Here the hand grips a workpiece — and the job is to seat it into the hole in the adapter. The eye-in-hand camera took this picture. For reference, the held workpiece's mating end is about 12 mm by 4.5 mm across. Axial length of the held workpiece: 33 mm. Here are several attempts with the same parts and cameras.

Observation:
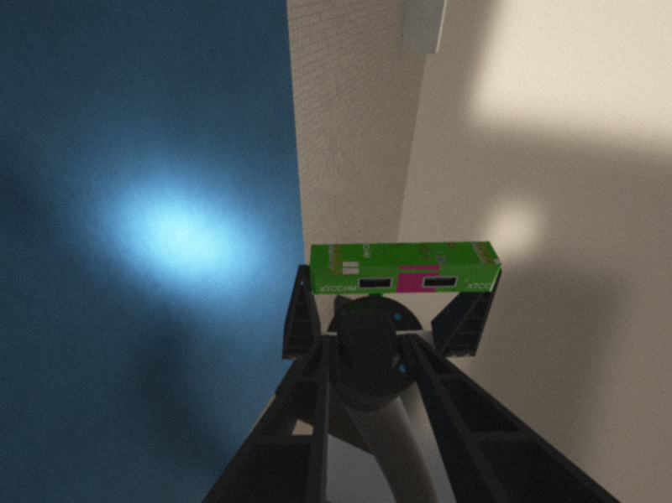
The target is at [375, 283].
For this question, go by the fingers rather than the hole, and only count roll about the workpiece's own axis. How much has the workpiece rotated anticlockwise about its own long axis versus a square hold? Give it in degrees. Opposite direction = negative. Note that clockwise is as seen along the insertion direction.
+1

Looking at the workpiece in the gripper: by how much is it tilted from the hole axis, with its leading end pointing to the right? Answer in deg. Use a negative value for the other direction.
-6
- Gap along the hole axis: 12.0 mm

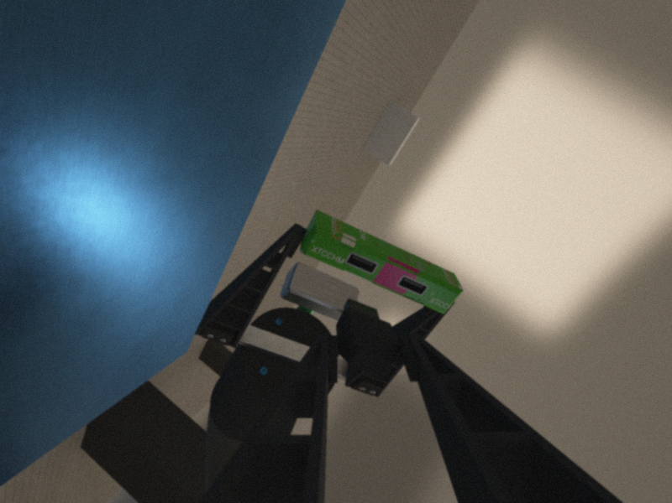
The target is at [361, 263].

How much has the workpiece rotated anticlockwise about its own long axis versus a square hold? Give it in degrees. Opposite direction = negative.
-25

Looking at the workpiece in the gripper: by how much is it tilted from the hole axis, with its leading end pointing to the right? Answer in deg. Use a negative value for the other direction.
-3
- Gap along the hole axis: 23.8 mm

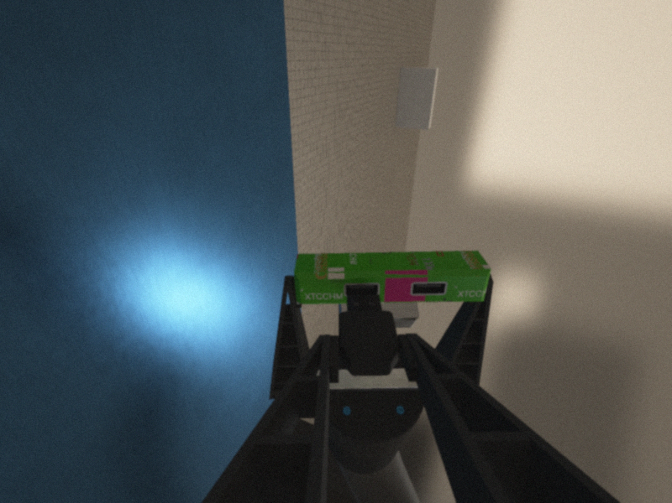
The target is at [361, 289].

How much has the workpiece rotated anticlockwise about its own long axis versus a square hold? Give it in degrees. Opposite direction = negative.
0

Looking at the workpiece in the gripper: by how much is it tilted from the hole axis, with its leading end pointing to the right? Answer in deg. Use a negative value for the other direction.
0
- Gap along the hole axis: 5.9 mm

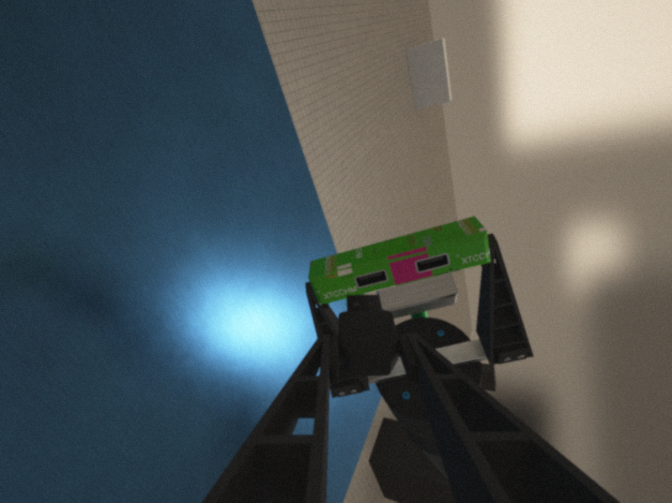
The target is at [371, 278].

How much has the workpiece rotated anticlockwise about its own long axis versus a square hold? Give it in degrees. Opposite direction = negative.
0

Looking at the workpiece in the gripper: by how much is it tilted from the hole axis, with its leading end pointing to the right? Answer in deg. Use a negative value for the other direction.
-1
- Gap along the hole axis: 18.1 mm

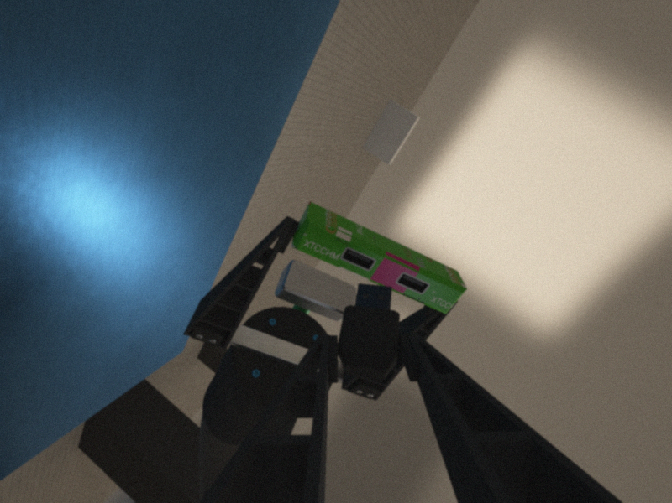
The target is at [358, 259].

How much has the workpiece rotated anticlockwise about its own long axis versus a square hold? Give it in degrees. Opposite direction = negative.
+1

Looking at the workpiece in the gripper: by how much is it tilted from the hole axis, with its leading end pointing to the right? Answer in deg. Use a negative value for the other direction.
+12
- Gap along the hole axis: 15.9 mm

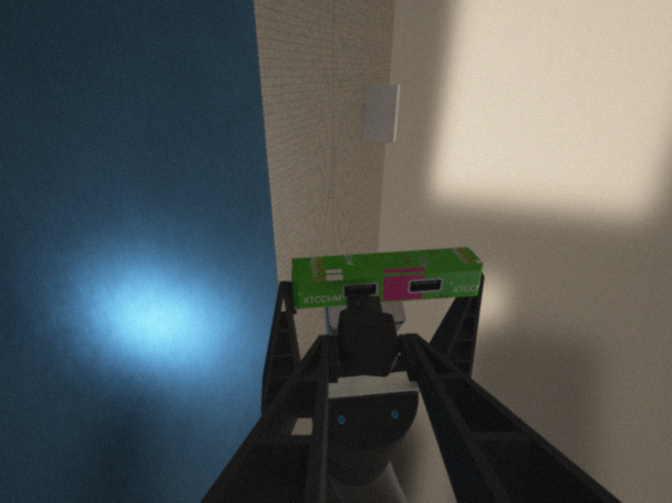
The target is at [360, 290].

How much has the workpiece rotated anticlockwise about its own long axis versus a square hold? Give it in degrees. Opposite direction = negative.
-9

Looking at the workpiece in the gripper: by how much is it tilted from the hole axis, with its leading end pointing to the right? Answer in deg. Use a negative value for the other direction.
+6
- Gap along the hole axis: 5.8 mm

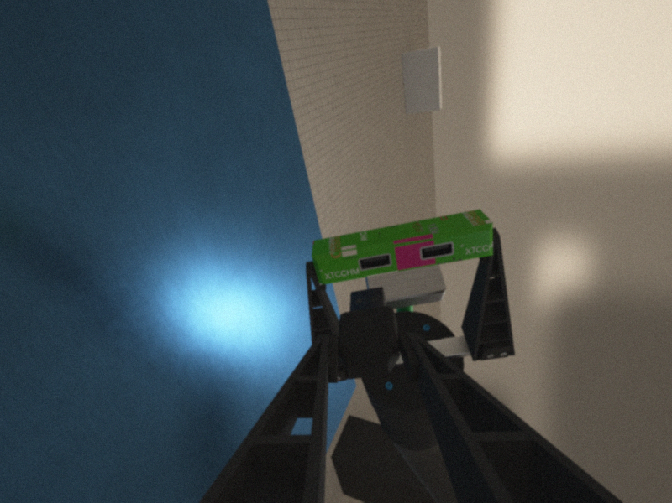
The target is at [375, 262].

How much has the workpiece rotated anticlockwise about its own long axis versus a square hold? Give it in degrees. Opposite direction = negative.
+15

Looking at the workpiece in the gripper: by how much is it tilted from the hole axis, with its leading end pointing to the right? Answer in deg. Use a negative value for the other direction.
+5
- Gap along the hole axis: 21.5 mm

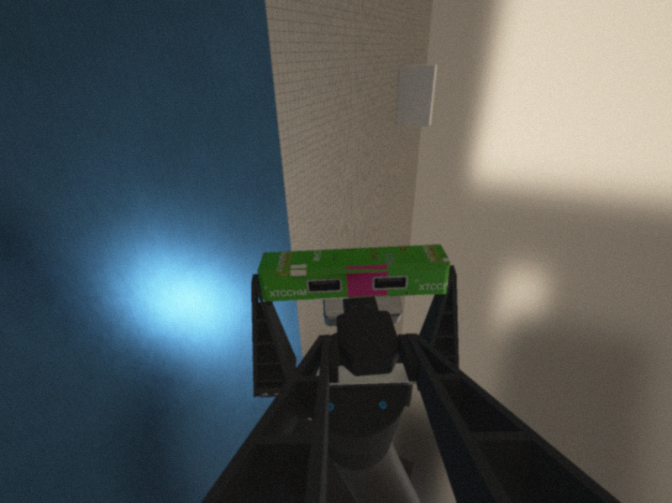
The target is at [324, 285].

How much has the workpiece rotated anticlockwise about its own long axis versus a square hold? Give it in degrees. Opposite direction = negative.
+2

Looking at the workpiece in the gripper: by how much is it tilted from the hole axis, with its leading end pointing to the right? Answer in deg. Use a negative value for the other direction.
-4
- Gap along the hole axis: 9.2 mm
